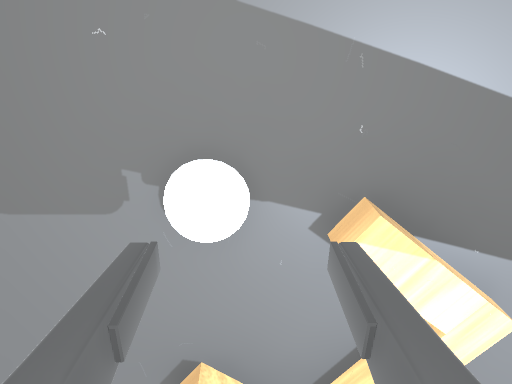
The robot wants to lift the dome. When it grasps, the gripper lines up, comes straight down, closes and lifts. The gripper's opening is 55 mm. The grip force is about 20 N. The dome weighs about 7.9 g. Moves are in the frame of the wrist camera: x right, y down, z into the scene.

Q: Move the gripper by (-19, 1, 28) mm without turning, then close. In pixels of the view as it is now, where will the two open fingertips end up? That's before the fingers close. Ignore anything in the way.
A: (134, 245) and (268, 245)

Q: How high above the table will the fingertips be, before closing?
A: 14 mm

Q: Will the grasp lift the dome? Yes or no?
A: No
